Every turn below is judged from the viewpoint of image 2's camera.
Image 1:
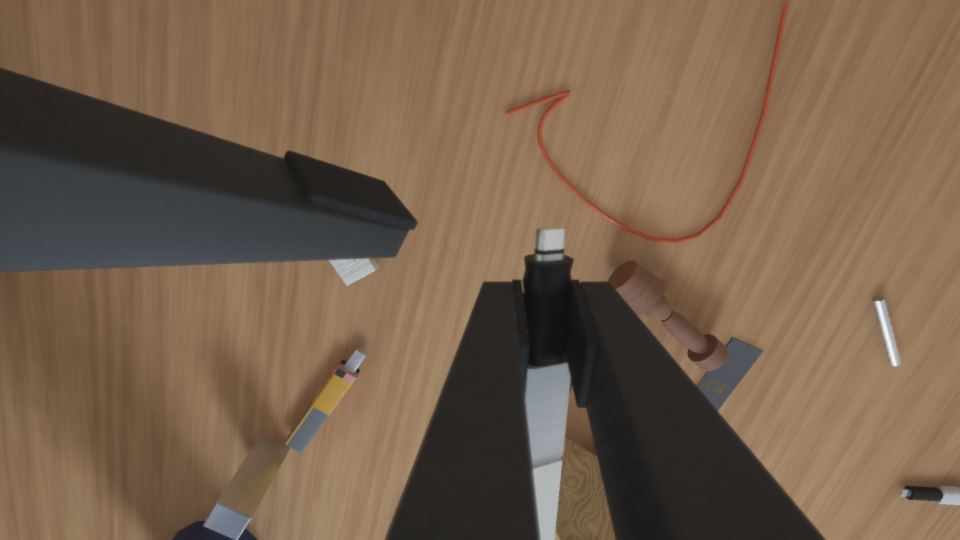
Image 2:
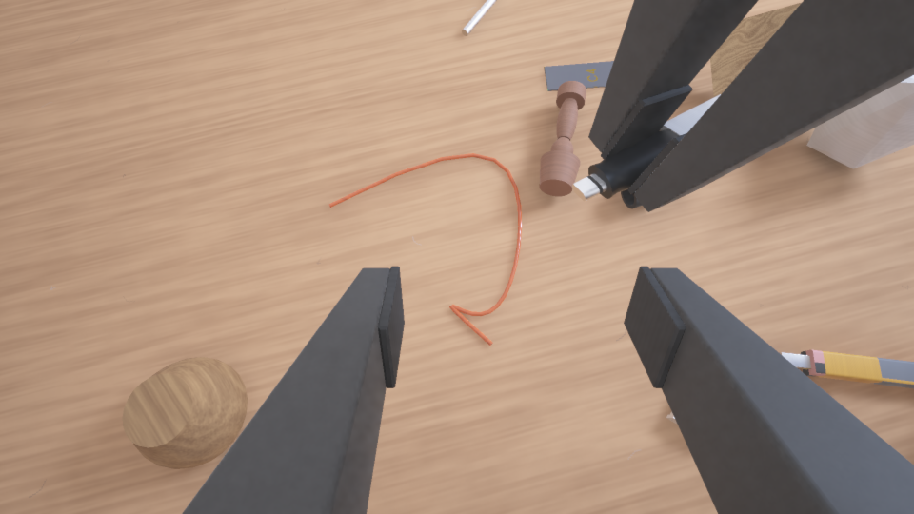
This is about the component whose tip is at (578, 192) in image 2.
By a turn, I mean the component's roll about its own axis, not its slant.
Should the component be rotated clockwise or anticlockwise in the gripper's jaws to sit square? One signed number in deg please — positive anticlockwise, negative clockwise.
-23
